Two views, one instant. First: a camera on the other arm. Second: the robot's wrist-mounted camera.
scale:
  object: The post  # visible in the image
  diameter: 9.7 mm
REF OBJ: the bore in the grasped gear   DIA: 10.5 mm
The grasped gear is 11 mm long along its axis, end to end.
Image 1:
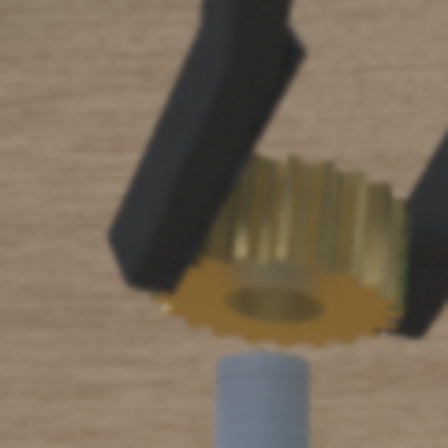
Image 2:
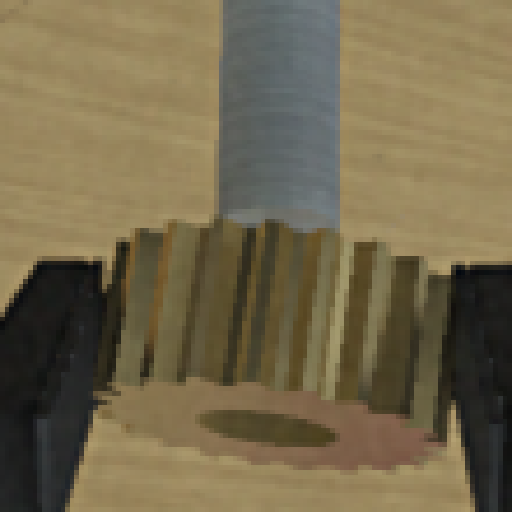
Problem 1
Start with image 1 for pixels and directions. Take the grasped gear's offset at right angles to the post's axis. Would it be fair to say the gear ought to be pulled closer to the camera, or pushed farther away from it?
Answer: pushed
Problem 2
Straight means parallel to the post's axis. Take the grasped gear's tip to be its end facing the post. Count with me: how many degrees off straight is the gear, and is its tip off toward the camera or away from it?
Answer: 3.5 degrees, toward the camera.
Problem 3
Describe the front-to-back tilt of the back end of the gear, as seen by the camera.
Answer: Leaning away from the camera
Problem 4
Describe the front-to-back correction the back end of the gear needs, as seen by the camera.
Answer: Leaning toward the camera
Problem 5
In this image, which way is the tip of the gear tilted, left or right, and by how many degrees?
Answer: Left, 6.0 degrees
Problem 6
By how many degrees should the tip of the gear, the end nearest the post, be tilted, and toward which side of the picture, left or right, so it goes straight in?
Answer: 6.0° to the right
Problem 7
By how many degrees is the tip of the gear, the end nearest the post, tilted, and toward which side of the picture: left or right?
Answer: 6.0° to the left
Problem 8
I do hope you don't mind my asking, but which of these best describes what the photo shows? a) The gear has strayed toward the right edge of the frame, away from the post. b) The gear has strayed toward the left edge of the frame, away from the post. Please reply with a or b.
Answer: a
